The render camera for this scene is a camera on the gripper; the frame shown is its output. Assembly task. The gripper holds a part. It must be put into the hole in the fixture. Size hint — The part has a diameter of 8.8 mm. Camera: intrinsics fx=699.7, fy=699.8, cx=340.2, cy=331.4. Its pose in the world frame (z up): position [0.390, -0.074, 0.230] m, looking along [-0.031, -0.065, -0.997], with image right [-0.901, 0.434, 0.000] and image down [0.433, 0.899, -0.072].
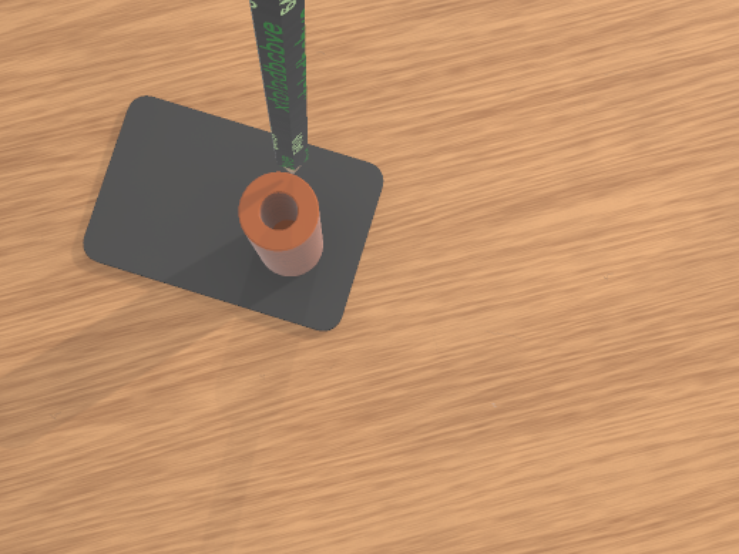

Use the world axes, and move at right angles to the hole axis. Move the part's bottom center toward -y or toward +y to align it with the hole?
+y
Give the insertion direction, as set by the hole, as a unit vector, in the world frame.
[0.00, 0.00, -1.00]
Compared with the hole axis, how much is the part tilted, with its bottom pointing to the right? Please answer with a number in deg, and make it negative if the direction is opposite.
-2.2
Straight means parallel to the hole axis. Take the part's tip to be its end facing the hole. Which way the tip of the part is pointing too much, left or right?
It points too much to the left.
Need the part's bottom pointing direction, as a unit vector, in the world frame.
[0.04, -0.02, -1.00]
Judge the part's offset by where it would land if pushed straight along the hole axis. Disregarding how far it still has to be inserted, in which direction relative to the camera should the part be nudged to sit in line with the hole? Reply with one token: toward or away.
toward
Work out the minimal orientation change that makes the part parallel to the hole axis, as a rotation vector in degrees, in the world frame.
[1, 2, 0]
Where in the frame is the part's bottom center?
(292, 172)
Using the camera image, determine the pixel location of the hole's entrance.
(278, 211)
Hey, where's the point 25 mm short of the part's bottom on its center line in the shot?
(289, 139)
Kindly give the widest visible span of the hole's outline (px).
38
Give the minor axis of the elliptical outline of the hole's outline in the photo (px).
37
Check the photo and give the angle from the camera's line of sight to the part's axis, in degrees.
17.1
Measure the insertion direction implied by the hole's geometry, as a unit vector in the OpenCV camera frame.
[0.00, 0.07, 1.00]
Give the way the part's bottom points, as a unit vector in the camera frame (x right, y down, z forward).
[-0.04, 0.07, 1.00]
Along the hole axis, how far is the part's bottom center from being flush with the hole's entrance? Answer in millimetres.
Unclear when looking along the axis: probably 0 to 13 mm. A side view would settle it.
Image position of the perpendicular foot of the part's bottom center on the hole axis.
(278, 209)
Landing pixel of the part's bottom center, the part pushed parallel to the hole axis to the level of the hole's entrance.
(293, 174)
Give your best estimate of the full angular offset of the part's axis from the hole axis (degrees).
2.2
